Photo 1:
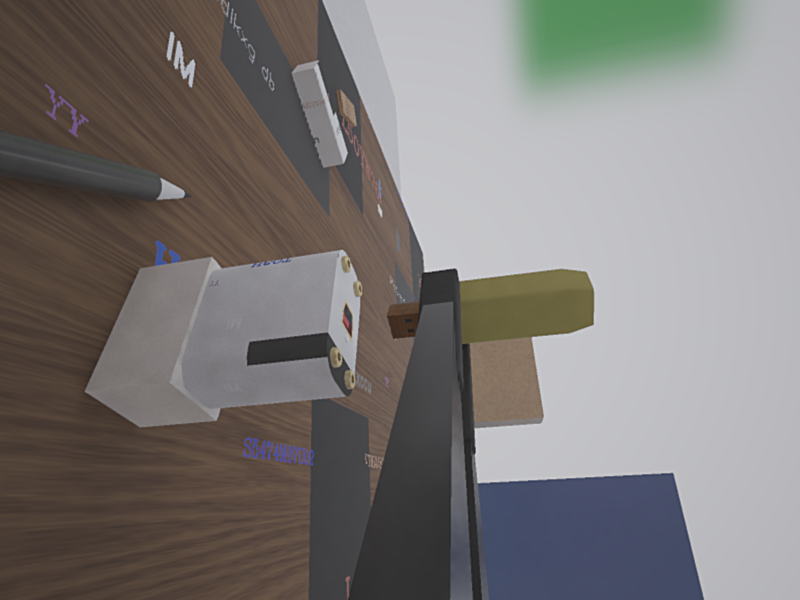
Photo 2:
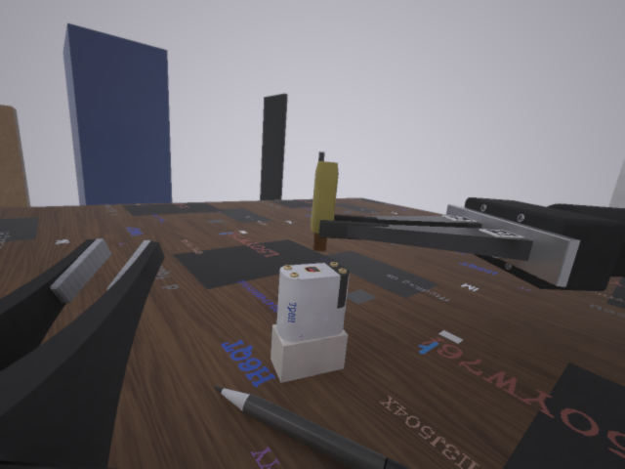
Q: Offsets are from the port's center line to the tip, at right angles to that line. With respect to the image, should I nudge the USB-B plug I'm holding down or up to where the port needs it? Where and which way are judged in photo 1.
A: up

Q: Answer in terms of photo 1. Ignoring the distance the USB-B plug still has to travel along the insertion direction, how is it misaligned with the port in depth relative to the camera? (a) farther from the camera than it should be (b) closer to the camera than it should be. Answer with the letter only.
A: b

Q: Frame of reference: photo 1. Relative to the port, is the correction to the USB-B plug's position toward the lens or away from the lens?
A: Away from the lens
